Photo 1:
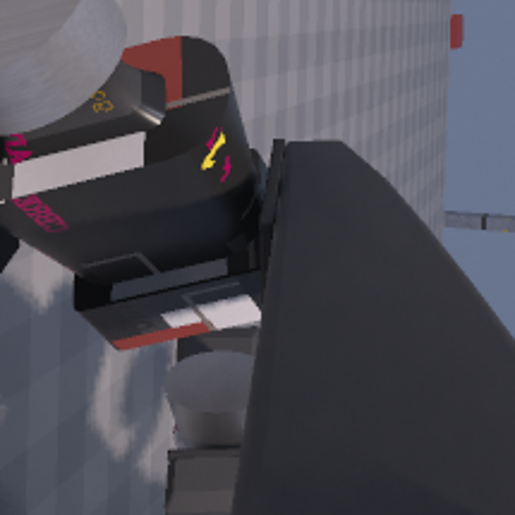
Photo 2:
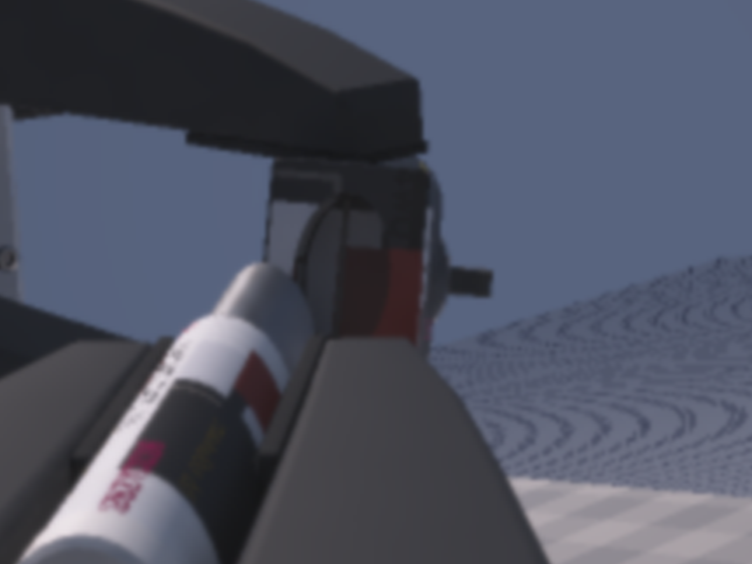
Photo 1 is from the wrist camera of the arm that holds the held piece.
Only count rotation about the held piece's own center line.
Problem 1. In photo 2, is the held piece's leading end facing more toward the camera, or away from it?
toward
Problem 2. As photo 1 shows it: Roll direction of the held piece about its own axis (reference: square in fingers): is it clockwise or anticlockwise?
anticlockwise
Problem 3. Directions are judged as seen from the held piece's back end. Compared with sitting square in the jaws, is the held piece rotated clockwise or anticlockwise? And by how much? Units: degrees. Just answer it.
anticlockwise, 5°
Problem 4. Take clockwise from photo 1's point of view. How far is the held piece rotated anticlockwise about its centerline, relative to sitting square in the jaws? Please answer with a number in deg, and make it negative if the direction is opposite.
5
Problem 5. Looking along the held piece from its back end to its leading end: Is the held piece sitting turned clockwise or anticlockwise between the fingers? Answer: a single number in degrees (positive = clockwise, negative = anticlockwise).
-5
